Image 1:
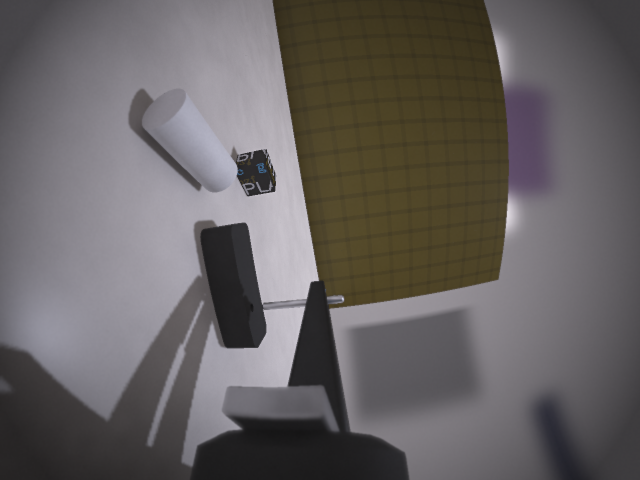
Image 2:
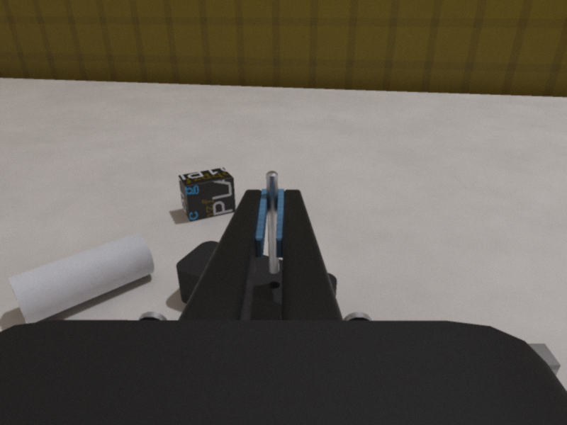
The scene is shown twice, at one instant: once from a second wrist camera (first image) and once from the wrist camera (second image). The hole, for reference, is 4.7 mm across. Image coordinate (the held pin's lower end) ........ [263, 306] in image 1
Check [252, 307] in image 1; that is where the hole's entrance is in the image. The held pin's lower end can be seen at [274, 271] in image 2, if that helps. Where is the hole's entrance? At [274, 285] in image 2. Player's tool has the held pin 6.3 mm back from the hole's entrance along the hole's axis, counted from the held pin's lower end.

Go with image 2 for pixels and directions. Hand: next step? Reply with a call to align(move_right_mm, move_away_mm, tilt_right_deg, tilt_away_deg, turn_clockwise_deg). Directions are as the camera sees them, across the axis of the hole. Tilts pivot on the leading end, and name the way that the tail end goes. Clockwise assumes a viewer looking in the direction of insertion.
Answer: align(0.0, -0.3, 0, 0, 0)
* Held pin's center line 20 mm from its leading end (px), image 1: [299, 303]
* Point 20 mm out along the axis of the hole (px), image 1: [288, 304]
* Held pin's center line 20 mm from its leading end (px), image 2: [273, 228]
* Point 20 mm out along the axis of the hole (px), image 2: [273, 242]
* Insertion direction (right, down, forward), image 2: [0.00, 0.88, 0.47]
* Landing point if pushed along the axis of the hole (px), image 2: [274, 284]
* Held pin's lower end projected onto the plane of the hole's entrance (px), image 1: [252, 307]
